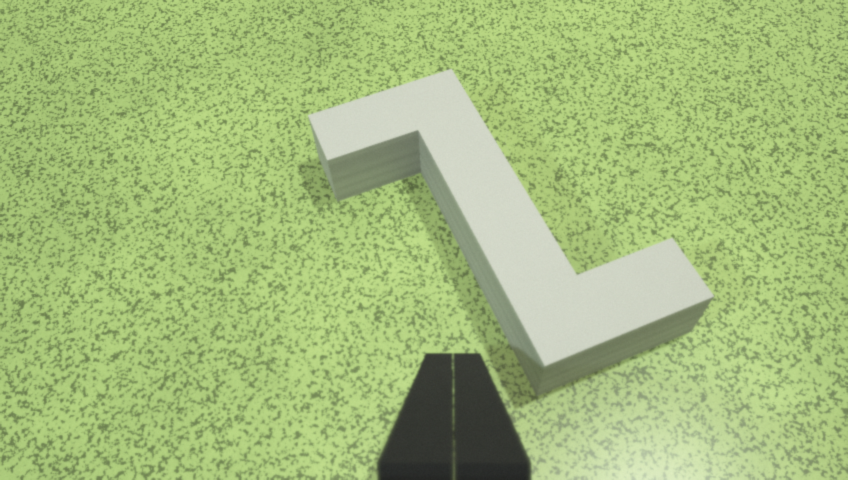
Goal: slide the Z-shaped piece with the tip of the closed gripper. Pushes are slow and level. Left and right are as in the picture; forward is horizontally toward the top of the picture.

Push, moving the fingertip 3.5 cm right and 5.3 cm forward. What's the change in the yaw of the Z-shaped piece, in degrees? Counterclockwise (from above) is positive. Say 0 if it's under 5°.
39
